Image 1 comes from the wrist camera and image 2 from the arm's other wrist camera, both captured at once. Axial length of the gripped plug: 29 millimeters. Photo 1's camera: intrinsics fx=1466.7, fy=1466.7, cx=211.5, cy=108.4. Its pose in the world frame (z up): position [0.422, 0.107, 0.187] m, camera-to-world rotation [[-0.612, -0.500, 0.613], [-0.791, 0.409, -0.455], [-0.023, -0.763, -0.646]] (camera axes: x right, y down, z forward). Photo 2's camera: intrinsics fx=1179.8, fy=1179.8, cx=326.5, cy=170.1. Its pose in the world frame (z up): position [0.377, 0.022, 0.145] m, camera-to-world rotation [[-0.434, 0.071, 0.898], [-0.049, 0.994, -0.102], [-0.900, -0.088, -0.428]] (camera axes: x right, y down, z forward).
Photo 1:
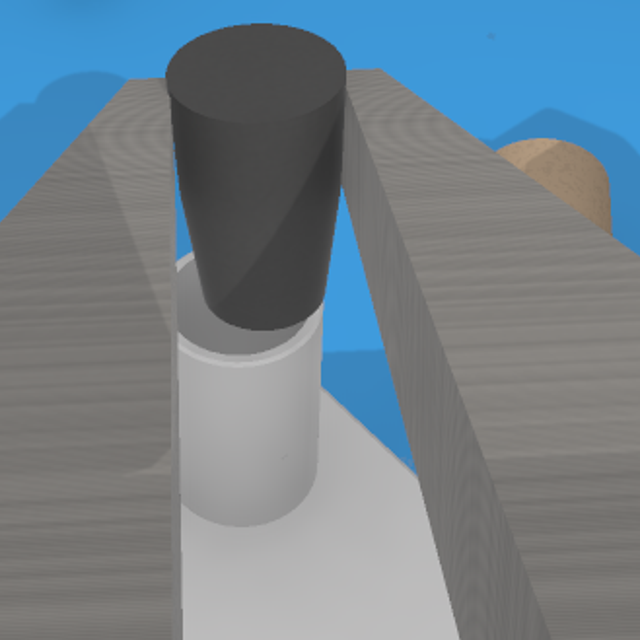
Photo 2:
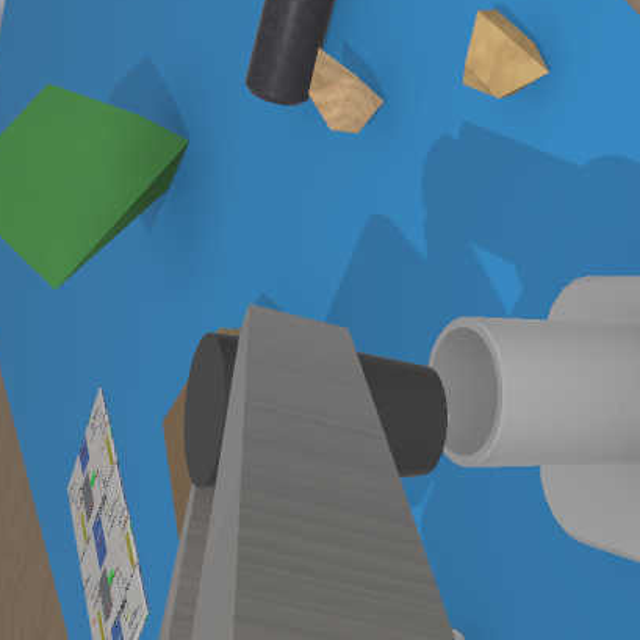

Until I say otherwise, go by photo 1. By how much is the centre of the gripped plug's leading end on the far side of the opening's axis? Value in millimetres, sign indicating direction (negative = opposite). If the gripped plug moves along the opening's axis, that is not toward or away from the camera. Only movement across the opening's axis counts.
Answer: -8.3
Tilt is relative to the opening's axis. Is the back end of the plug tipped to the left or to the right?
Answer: left
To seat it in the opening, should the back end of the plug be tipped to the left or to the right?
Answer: right
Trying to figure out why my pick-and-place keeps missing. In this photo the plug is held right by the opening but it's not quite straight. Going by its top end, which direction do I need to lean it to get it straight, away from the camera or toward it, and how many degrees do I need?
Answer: Toward the camera, 5°
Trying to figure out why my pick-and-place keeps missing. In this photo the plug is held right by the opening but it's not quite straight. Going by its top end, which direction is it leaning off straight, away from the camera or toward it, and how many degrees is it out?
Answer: Away from the camera, 5°
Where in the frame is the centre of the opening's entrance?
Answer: [238, 299]
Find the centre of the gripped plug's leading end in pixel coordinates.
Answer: [264, 288]
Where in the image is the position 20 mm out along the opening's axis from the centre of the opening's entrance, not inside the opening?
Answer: [236, 175]
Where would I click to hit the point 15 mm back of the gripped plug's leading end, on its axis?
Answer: [259, 180]
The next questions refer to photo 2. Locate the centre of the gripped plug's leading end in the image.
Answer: [423, 420]
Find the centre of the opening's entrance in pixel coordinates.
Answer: [462, 391]
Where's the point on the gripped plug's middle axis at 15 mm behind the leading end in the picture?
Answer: [311, 414]
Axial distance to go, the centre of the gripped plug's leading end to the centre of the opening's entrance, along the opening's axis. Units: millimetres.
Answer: 10.9 mm
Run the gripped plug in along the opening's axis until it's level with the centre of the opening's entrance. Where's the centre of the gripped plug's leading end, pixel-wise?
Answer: [495, 419]
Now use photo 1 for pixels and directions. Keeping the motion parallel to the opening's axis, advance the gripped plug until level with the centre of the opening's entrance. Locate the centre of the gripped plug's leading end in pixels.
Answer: [264, 353]
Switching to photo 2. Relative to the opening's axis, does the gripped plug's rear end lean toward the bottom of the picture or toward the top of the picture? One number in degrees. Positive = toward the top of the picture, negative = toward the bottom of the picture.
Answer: +3
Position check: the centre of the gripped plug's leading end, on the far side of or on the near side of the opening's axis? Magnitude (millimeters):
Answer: near side, 8.0 mm
